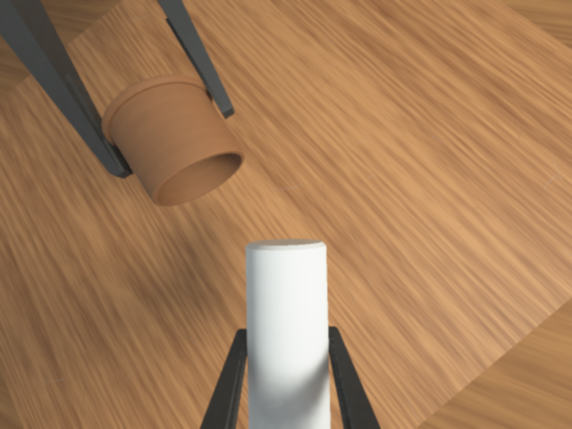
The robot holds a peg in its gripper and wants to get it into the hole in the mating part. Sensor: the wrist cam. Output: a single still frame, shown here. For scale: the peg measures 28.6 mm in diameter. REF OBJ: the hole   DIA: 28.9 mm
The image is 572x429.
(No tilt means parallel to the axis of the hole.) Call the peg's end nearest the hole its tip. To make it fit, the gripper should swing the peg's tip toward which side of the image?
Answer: Left

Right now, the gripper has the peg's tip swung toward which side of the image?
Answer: Right

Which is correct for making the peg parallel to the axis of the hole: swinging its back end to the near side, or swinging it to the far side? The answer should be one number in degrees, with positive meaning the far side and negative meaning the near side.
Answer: -5

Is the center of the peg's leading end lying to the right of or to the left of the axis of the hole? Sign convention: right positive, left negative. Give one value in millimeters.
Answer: 12

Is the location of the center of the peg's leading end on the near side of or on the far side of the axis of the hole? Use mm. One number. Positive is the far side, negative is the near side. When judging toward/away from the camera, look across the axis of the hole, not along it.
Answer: 9
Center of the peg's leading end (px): (285, 241)
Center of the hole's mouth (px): (202, 180)
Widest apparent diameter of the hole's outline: 94 px
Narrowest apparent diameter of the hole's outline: 31 px
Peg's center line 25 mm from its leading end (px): (287, 311)
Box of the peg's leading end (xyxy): [249, 238, 321, 245]
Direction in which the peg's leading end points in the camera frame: [-0.02, -1.00, 0.02]
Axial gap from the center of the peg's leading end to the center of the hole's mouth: 31 mm
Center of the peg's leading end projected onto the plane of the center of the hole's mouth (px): (239, 169)
